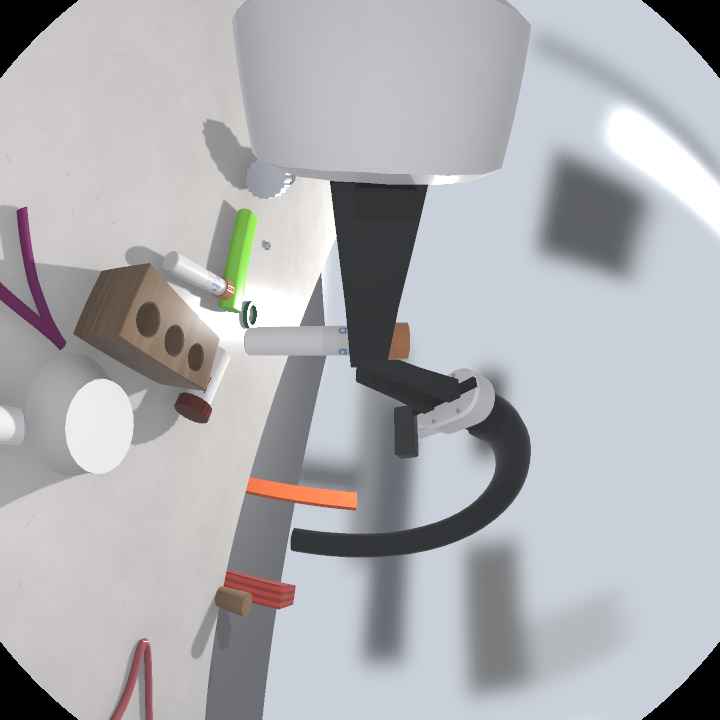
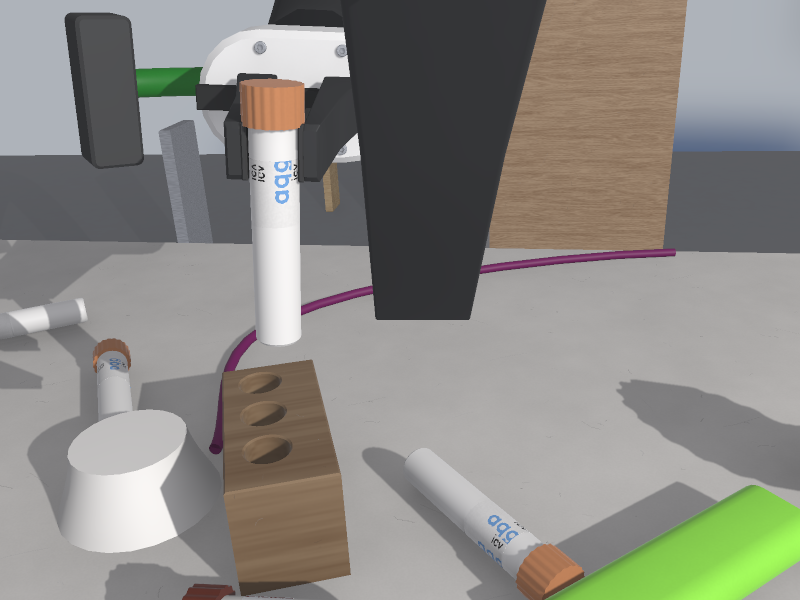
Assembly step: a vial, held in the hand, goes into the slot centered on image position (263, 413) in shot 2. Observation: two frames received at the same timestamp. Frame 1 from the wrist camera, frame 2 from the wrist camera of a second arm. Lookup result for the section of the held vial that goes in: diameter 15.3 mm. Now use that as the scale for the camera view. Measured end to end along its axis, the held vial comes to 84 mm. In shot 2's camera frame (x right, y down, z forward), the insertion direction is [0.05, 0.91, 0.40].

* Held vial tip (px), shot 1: (248, 341)
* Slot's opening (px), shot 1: (174, 340)
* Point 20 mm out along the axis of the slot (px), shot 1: (203, 342)
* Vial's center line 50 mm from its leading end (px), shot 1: (340, 340)
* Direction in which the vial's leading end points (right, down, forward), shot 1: [-1.00, 0.00, 0.00]
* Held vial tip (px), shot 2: (278, 337)
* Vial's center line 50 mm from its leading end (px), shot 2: (275, 195)
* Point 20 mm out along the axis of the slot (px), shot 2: (256, 366)
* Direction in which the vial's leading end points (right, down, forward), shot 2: [-0.04, 0.92, 0.40]
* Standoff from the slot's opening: 37.9 mm
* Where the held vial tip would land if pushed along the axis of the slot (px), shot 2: (290, 431)
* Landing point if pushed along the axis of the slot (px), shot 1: (193, 338)
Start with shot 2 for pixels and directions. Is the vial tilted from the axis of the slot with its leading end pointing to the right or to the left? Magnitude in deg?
Left, 5 degrees
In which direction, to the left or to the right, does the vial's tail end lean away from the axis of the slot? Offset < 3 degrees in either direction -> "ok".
Right
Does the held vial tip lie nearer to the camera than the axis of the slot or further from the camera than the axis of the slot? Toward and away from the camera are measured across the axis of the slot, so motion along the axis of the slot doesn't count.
Nearer
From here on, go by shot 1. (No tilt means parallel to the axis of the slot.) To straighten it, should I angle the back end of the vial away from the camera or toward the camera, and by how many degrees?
Toward the camera, 3 degrees
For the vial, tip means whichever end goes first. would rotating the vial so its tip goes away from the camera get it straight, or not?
yes
